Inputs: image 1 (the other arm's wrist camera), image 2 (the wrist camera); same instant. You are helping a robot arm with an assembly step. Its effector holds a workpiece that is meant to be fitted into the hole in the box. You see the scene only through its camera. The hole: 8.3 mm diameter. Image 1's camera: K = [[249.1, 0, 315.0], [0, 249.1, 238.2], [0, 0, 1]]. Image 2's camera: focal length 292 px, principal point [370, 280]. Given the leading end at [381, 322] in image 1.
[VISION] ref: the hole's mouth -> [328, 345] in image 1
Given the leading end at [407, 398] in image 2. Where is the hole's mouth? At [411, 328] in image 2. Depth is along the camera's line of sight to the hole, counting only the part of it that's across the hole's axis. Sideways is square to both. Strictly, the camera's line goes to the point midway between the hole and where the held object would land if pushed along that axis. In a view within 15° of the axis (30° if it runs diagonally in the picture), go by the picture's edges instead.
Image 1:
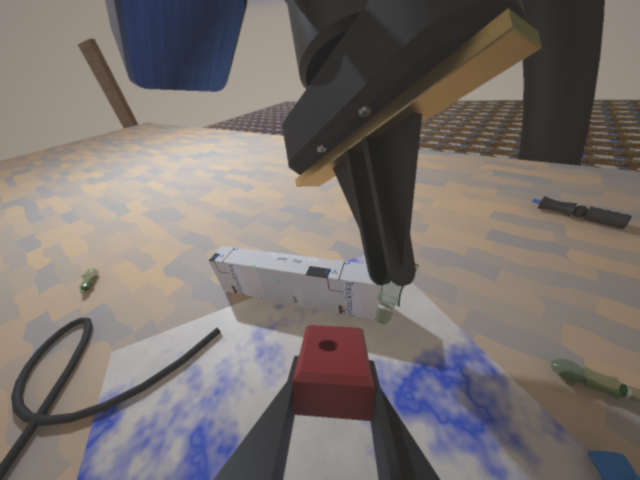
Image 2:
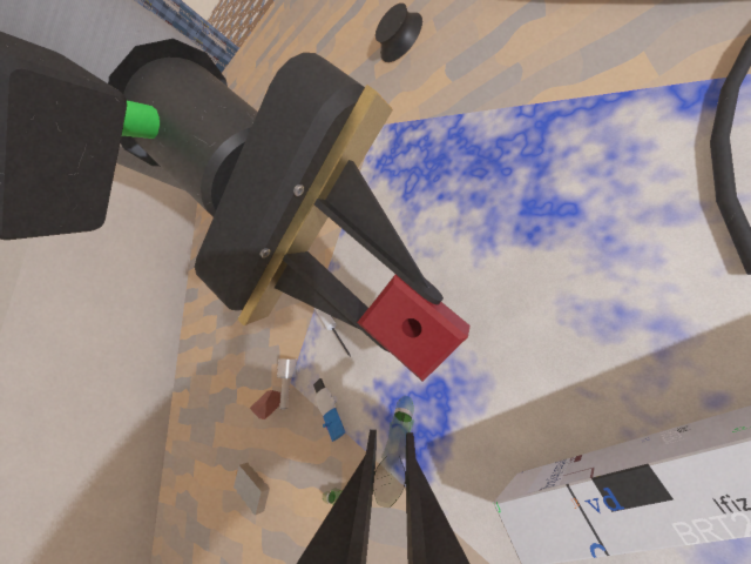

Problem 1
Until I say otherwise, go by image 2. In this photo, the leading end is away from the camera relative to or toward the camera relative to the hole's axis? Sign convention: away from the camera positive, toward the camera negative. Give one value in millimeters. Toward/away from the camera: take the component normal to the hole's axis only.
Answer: +28.2
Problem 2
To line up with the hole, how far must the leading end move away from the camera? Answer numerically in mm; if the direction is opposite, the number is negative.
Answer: -28.2
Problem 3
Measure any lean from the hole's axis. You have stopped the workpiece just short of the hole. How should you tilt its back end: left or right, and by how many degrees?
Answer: Left, 12°
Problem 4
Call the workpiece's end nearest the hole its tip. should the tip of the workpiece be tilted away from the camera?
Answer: yes
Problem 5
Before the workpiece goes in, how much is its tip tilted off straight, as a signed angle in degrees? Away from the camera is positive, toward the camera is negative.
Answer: -21°
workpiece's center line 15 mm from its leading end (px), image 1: [390, 292]
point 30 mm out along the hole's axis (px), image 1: [329, 277]
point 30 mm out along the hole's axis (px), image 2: [388, 360]
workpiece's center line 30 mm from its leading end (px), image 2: [389, 476]
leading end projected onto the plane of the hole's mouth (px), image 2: [408, 395]
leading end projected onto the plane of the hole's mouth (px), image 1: [380, 326]
